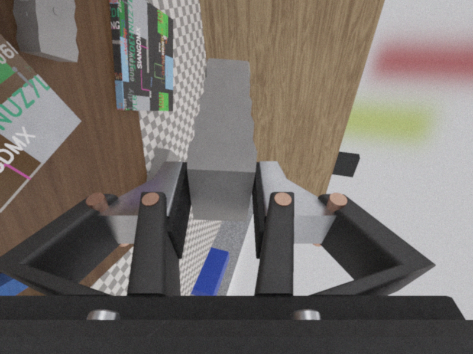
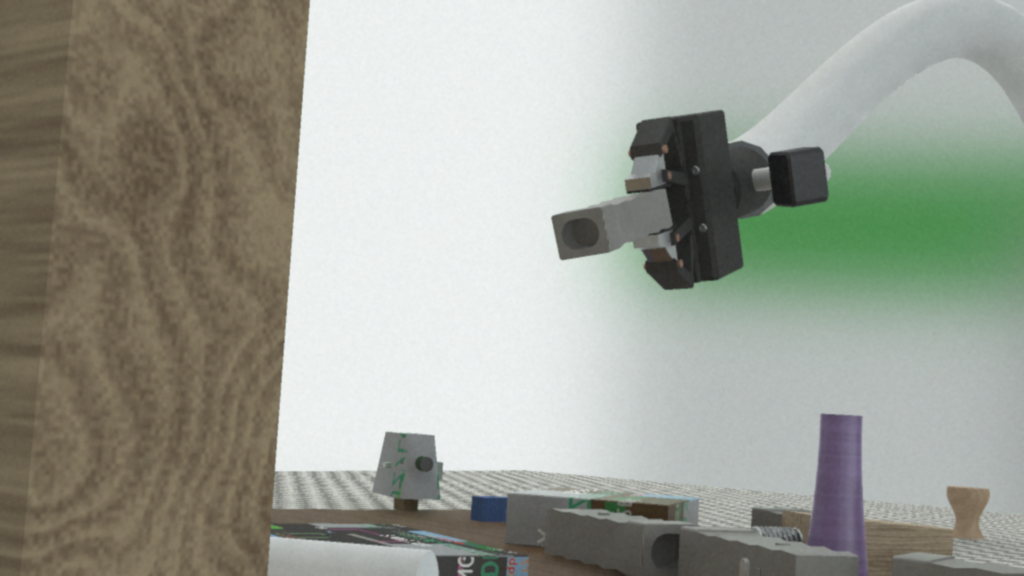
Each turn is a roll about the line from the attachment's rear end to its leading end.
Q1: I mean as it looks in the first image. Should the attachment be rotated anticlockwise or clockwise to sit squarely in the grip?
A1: anticlockwise
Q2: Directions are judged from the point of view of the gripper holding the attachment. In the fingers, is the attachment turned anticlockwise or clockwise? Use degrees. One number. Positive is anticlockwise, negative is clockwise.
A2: -4
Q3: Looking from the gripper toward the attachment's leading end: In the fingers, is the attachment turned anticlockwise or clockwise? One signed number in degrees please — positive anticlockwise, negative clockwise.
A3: -4
